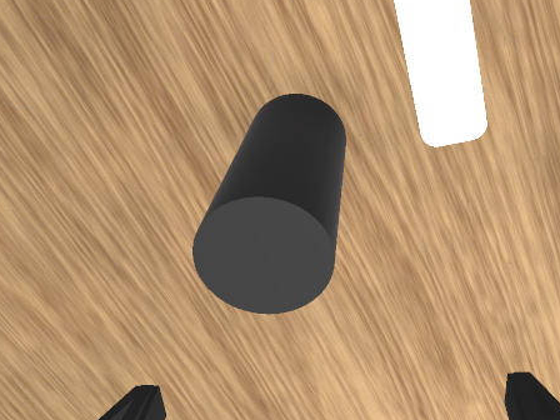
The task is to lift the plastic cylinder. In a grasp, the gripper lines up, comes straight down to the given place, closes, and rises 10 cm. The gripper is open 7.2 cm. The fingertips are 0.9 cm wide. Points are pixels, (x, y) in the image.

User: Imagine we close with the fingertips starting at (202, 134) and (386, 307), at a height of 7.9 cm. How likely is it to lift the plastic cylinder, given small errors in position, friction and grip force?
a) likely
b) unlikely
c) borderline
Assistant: c
